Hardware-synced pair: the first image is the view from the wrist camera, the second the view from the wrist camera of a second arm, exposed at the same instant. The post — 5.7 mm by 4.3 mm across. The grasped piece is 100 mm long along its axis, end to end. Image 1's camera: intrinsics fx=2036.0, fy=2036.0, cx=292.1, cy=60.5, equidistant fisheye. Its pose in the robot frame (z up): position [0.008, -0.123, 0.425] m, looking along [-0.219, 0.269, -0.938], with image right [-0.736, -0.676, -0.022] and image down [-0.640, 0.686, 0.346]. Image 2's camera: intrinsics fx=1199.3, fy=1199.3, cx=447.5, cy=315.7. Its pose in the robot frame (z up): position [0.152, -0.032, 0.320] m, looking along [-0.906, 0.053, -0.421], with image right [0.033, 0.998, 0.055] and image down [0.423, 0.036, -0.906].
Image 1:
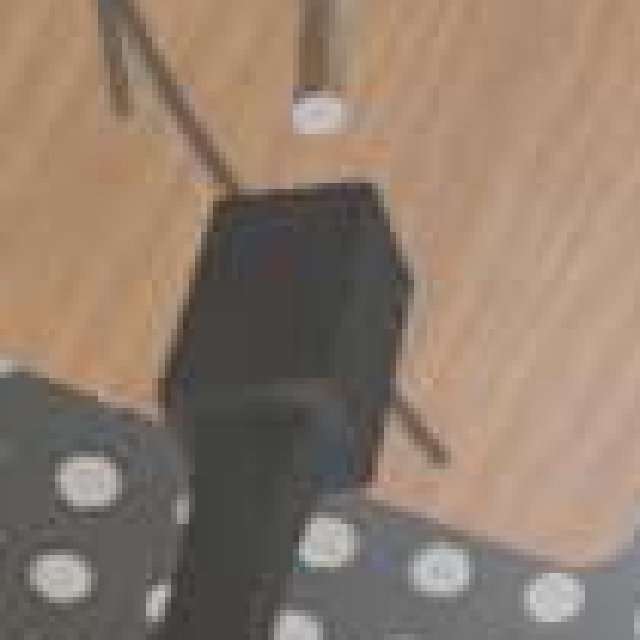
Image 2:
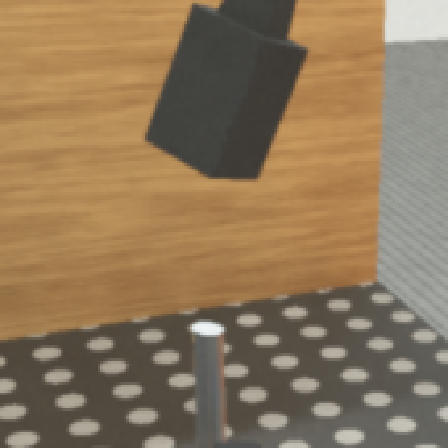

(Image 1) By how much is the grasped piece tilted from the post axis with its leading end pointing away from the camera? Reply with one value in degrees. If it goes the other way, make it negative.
-20
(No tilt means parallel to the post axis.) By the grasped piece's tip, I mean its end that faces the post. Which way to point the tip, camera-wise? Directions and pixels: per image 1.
Away from the camera.
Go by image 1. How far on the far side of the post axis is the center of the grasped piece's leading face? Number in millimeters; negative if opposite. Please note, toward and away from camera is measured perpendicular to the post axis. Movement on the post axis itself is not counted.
-0.2
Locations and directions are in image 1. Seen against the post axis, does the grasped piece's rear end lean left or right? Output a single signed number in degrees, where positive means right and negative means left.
-9
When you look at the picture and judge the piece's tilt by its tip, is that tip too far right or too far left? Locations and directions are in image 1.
The tip is too far right.
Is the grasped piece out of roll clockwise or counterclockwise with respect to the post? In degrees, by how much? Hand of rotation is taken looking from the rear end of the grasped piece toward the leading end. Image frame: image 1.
0°
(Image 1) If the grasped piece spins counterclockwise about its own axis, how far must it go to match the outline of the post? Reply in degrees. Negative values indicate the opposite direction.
0
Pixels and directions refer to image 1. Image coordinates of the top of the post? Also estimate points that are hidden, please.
[318, 114]
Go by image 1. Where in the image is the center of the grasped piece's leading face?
[315, 241]
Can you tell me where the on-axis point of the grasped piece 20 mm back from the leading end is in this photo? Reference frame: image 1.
[274, 405]
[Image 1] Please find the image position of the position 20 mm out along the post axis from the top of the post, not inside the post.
[316, 191]
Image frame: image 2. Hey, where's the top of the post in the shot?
[207, 328]
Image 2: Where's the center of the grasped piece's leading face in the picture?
[201, 160]
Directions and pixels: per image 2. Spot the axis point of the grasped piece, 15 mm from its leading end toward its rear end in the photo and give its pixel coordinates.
[232, 78]
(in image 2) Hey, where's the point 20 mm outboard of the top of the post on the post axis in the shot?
[204, 224]
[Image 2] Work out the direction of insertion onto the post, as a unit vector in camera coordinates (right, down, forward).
[-0.05, 0.91, 0.42]
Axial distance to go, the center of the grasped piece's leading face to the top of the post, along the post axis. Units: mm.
31.7 mm
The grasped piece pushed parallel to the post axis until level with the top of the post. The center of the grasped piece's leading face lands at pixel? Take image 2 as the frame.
[207, 328]
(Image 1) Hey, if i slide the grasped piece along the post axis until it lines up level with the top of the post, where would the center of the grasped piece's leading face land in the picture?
[318, 113]
